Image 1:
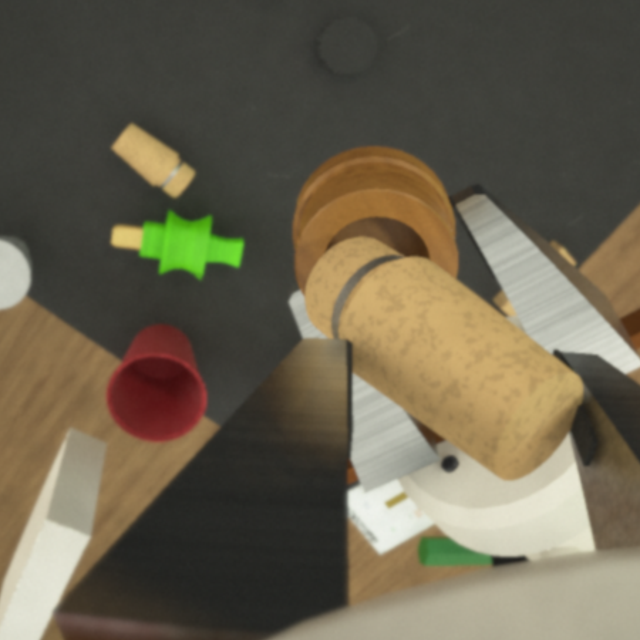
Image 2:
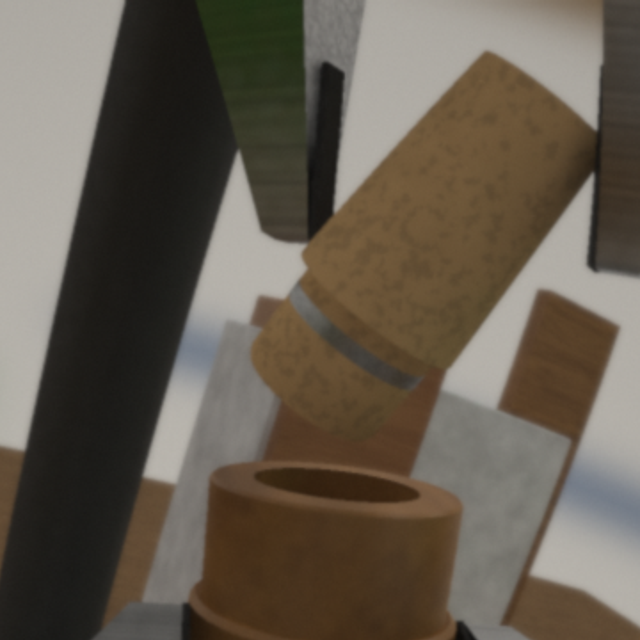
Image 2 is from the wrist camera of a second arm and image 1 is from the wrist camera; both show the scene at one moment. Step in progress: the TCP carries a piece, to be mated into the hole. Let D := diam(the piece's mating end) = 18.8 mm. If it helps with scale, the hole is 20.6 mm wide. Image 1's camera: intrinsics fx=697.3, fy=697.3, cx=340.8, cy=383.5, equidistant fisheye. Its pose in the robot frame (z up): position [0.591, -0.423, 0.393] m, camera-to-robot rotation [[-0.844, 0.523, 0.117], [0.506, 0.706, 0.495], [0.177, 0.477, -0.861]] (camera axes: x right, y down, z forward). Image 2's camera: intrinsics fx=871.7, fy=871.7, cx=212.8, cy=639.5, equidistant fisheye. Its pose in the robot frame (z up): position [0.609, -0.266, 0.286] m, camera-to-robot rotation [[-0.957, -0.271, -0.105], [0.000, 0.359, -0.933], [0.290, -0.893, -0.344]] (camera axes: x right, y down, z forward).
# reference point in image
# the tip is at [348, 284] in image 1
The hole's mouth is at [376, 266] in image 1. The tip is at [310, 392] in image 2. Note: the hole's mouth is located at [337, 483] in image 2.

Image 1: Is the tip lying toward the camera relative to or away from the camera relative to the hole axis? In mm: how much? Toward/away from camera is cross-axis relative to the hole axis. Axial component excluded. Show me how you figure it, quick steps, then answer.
Image 1: tip at [348, 284], hole at [376, 266]
Image 2: tip at [310, 392], hole at [337, 483]
Let g be the gap along the axis, d the offset away from image 1's camera, and s the offset to the right in image 1
s ≈ -5.3 mm
In image 1 it looks 2.8 mm out along the axis: 0.44 g + 0.9 d + 0.04 s = 2.8
In image 2 it looks 10.9 mm out along the axis: 0.98 g - 0.16 d - 0.06 s = 10.9
Solving: g = 10.5 mm, d = -1.8 mm
So: Toward, 1.8 mm
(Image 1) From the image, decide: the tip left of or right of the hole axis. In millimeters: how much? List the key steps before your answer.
Tip at [348, 284], hole at [376, 266]
Gap along the axis ≈ 10.5 mm
Pushed straight in, it lands at [348, 259]
Its miss has a component of 28.2 px left
Scale that way ≈ 5.31 px/mm
Offset = 28.2 / 5.31 = 5.3 mm
So: Left, 5.3 mm
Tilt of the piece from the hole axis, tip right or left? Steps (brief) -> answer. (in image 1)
Tip at [348, 284]
30 mm back along its center line: [463, 369]
If it were straight, that would be at [347, 384]
The difference has a component of 118.8 px right
At about 7.0 px/mm, that's 118.8 / 7.0 = 17.0 mm
Its tail end leans asin(17.0 / 30) = 35° that way, so its tip points left
So: Left
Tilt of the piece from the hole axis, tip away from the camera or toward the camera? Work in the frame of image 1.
Toward
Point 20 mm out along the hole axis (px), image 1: [380, 319]
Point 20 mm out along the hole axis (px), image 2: [354, 320]
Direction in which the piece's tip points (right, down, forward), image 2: [-0.53, 0.62, 0.58]
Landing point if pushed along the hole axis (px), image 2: [302, 475]
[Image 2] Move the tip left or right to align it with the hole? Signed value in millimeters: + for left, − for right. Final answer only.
-4.4
